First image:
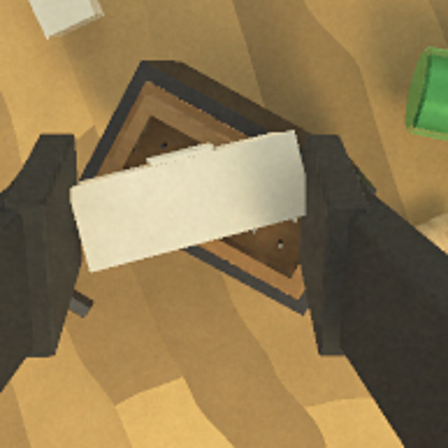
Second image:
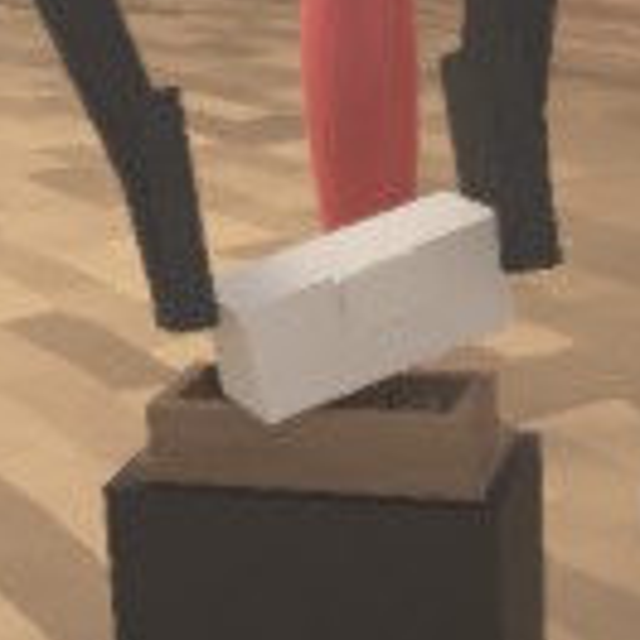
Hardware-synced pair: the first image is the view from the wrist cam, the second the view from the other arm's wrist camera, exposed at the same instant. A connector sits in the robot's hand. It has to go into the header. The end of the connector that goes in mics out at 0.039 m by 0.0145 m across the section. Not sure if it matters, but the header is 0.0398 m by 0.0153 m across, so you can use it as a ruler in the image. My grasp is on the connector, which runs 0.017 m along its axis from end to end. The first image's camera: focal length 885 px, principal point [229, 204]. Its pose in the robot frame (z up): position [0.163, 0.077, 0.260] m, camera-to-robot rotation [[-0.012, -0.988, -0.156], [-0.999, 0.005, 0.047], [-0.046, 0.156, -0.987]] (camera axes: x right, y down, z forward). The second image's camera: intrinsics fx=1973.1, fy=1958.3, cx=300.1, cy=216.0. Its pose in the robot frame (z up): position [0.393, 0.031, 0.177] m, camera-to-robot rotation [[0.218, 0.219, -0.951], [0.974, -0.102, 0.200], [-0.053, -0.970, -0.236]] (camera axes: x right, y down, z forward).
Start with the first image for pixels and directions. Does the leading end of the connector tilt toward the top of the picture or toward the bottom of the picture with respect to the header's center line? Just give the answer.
down
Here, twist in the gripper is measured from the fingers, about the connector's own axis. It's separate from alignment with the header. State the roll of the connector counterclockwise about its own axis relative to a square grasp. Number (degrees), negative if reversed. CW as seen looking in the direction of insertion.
14
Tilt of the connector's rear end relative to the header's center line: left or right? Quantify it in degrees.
10° right
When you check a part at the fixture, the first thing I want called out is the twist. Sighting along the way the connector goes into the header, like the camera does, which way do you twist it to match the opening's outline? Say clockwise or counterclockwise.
clockwise
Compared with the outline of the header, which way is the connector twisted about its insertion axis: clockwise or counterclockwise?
It's twisted counterclockwise.
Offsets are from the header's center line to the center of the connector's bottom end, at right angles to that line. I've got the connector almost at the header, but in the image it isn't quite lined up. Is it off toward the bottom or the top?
top
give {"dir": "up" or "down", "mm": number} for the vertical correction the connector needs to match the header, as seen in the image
{"dir": "down", "mm": 1.4}
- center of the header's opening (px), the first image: [221, 197]
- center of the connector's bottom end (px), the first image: [185, 193]
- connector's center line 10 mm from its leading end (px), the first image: [189, 197]
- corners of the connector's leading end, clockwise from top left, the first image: [76, 182], [273, 132], [290, 204], [96, 255]
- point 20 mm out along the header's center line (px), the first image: [214, 215]
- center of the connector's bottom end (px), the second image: [370, 359]
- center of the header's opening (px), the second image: [322, 388]
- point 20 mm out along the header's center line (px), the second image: [315, 251]
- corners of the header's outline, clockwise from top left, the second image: [170, 399], [206, 365], [474, 377], [450, 413]
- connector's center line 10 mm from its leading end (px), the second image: [356, 295]
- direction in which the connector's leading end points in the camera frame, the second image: [0.21, 0.92, 0.33]
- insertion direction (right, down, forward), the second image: [0.05, 0.97, 0.24]
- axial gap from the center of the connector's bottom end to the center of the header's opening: 3.9 mm
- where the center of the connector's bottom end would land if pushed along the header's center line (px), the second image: [372, 386]
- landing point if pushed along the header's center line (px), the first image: [187, 190]
